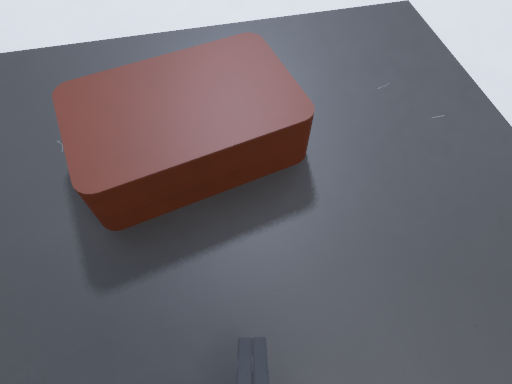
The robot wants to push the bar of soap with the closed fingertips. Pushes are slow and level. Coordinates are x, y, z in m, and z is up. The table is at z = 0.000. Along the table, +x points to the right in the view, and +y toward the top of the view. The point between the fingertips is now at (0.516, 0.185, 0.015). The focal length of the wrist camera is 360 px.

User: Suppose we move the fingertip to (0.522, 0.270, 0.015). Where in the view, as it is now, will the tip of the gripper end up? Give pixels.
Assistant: (269, 129)

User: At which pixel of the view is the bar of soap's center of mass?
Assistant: (187, 123)

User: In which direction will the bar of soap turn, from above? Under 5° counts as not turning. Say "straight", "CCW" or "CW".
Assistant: CCW

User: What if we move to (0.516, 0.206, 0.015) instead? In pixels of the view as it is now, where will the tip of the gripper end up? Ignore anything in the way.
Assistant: (252, 287)
